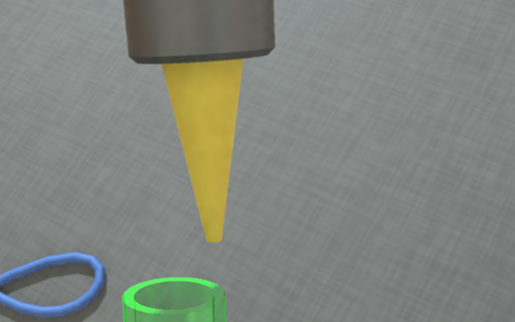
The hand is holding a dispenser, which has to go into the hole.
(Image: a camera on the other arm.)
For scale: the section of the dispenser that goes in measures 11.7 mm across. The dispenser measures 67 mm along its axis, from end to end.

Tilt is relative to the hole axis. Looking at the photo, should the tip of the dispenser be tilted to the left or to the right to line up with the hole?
To the left.

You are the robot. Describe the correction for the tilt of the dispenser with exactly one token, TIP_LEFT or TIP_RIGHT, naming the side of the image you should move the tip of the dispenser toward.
TIP_LEFT

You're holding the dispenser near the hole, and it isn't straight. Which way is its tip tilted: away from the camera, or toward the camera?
away

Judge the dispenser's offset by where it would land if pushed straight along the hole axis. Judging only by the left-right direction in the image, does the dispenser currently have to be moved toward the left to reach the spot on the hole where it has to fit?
Yes

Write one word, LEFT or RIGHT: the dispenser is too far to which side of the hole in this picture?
RIGHT

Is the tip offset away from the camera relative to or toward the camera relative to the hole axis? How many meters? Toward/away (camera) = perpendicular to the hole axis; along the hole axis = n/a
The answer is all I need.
0.0023 m away

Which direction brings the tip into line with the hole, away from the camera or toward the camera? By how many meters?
0.0023 m toward

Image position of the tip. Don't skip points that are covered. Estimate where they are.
(214, 240)

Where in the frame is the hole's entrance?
(174, 294)

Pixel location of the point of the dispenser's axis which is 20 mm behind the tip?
(205, 107)

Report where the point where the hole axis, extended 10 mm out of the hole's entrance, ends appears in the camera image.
(172, 230)

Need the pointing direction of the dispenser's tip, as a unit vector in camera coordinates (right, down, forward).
[0.06, 0.96, 0.28]

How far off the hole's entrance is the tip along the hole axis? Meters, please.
0.0077 m

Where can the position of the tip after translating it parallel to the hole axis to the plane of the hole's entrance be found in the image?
(214, 288)

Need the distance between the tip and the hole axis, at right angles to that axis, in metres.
0.0066
